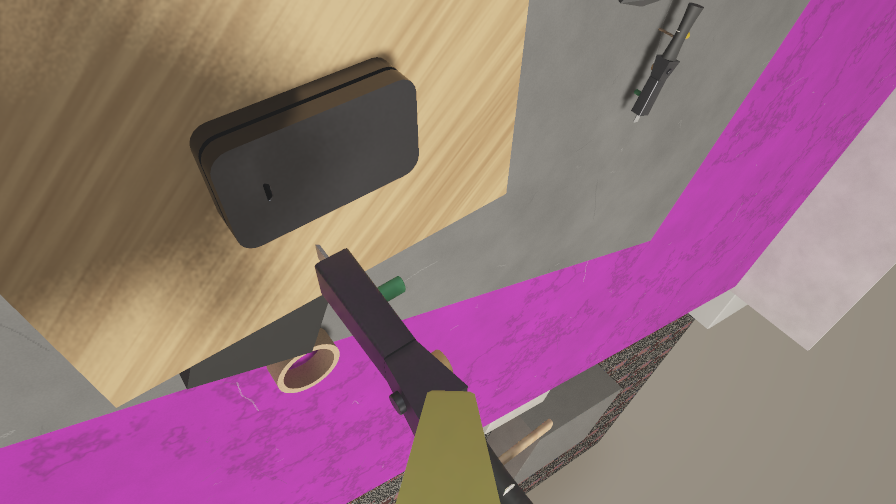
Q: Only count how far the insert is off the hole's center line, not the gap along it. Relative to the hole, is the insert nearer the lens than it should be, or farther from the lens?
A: Nearer
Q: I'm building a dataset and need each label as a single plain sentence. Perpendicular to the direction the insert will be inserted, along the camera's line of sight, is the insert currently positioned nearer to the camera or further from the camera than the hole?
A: It is positioned nearer to the camera.
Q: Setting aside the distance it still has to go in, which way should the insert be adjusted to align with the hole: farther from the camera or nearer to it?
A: Farther
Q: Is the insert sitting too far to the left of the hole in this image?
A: No
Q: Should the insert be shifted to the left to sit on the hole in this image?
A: Yes
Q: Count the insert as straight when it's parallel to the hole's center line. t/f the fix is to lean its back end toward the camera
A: true
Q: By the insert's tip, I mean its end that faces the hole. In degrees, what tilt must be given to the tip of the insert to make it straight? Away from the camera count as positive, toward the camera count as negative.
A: +3°
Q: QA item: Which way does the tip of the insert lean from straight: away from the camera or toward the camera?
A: The tip leans 3° toward the camera.
